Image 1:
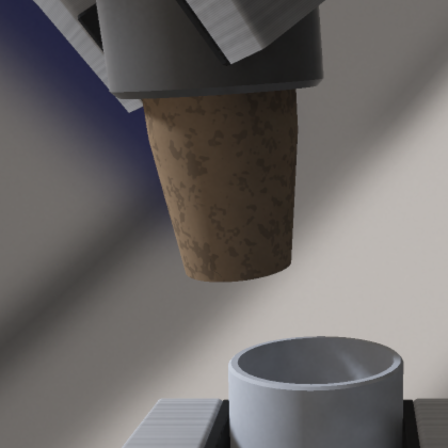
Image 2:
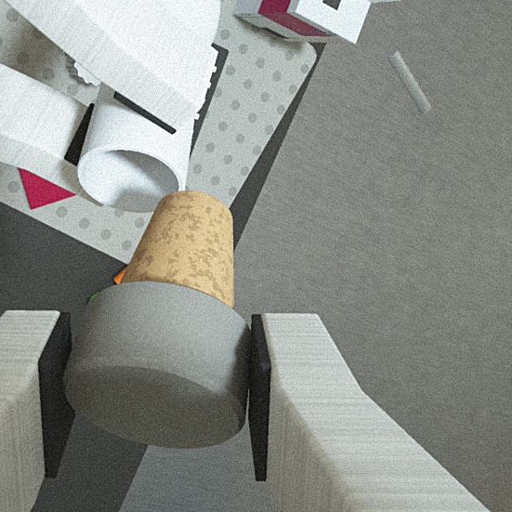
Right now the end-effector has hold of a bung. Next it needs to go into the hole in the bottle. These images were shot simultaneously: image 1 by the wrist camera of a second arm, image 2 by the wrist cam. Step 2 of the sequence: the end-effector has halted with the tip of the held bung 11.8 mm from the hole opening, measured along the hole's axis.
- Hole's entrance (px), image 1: (316, 358)
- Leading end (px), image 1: (239, 266)
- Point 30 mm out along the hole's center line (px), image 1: (314, 149)
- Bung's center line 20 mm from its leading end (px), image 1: (225, 138)
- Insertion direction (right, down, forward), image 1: [0.00, 0.99, 0.15]
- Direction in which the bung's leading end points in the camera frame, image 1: [0.06, 0.96, 0.27]
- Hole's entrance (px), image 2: (130, 182)
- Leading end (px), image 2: (194, 217)
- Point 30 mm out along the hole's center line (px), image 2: (106, 299)
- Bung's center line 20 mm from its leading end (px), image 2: (176, 296)
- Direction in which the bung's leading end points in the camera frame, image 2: [0.17, -0.70, 0.70]
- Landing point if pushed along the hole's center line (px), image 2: (199, 174)
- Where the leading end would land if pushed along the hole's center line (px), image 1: (241, 338)
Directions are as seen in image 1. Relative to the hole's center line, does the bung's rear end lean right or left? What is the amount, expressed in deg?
4° left
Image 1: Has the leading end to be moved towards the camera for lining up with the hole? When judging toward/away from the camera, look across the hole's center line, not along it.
Yes
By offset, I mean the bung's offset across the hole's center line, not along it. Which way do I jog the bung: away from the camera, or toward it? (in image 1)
toward
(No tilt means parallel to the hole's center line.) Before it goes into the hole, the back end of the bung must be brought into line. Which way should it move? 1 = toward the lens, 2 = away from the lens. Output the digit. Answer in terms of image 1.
2
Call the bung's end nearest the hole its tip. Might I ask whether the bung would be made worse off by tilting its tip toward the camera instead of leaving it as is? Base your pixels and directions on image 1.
No
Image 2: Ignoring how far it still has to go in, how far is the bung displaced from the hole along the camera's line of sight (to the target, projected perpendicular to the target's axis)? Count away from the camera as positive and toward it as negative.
-6.9 mm
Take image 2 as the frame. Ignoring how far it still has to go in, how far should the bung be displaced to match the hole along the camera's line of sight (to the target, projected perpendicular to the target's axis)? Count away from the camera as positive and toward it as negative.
+6.9 mm
